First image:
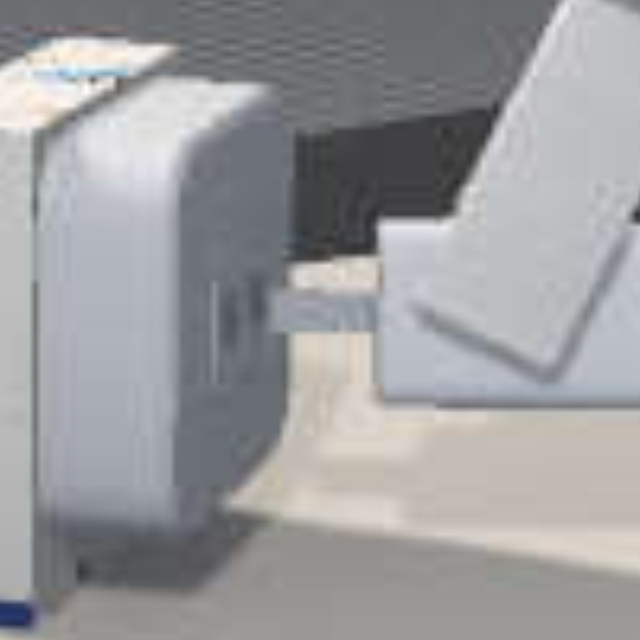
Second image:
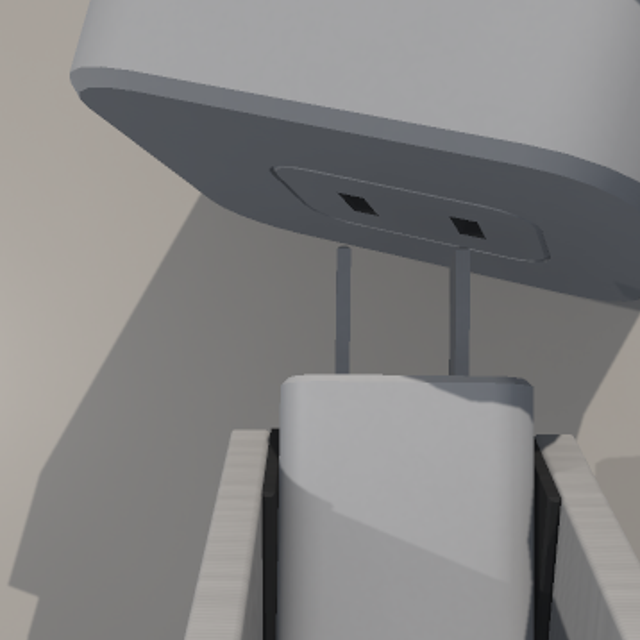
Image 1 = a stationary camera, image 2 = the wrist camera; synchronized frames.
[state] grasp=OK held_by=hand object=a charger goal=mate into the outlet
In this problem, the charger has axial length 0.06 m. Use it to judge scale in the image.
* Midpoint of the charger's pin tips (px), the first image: [271, 310]
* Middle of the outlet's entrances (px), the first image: [242, 308]
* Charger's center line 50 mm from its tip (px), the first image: [614, 317]
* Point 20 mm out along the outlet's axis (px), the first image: [377, 321]
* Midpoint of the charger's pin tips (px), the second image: [401, 252]
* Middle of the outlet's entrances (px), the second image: [412, 216]
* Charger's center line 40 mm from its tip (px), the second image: [398, 618]
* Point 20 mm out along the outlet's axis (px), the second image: [362, 390]
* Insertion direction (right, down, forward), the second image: [0.28, -0.96, -0.01]
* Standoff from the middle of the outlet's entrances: 4.2 mm
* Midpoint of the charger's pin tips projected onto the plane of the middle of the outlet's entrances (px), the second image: [411, 215]
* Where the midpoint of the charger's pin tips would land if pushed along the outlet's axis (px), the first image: [242, 307]
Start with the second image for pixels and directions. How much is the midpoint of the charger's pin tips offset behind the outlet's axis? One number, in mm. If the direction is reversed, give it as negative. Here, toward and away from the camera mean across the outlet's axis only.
-0.2
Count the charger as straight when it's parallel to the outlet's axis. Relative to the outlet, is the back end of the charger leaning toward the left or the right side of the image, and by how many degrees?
Toward the right side, 15 degrees
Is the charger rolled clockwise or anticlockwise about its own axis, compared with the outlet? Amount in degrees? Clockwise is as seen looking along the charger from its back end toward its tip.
Clockwise, 15°
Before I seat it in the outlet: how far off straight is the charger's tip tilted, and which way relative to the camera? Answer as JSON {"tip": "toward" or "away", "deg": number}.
{"tip": "away", "deg": 4}
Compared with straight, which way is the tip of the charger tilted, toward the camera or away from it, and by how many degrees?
Away from the camera, 4°
